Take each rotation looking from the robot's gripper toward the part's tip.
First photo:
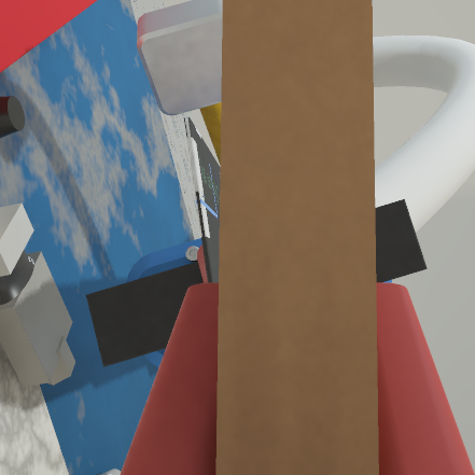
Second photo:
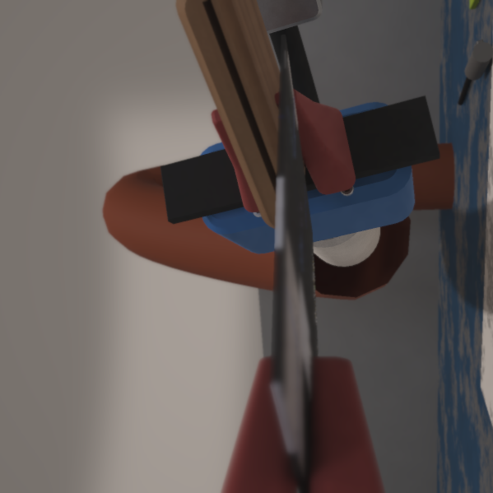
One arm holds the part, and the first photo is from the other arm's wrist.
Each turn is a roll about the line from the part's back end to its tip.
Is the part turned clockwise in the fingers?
No

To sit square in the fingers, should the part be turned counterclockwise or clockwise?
Clockwise
